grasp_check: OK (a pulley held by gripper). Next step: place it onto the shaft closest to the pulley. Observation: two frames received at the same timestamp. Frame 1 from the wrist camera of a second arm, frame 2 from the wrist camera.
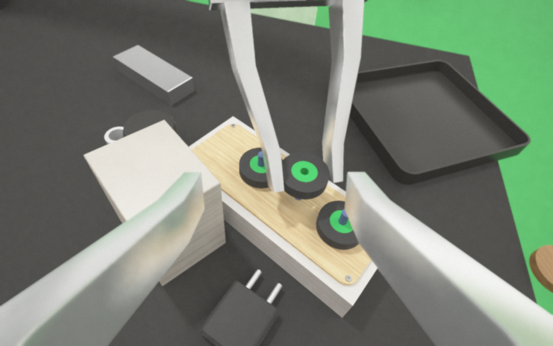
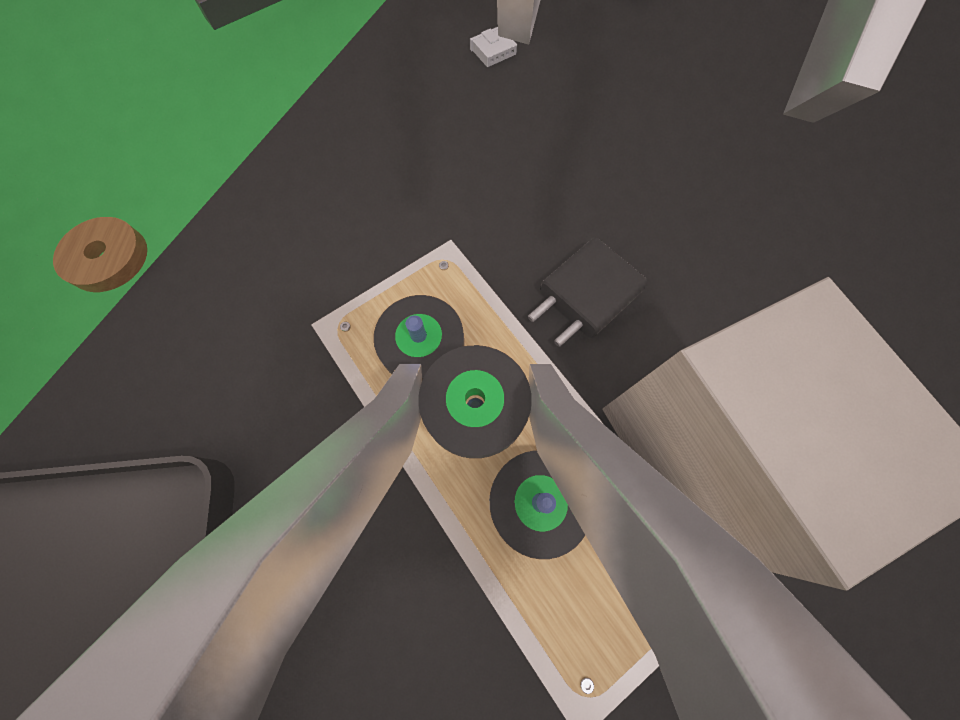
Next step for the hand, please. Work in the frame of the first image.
It's lined up and straight, so slide it straight on.
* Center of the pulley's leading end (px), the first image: (302, 179)
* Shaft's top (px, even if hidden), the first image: (302, 180)
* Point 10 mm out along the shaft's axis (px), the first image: (304, 172)
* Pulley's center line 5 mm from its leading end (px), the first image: (303, 175)
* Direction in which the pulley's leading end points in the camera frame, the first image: [-0.09, 0.62, 0.78]
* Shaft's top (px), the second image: (475, 405)
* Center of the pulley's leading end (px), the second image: (475, 404)
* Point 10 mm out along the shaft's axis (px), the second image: (475, 399)
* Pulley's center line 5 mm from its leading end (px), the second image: (475, 401)
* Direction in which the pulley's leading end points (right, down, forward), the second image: [0.00, 0.32, 0.95]
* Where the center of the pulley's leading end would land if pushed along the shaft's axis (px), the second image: (475, 405)
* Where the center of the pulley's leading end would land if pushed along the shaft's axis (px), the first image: (302, 180)
